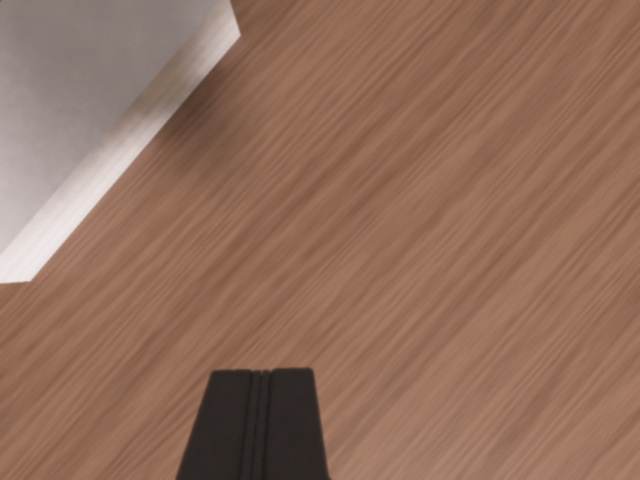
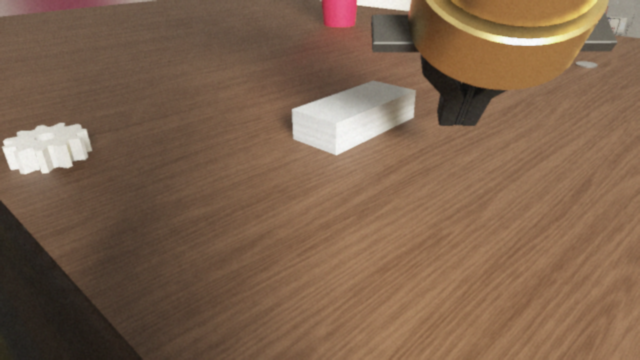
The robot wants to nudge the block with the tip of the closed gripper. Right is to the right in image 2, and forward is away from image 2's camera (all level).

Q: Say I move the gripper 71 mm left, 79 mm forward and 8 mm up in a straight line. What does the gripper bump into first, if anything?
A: Nothing
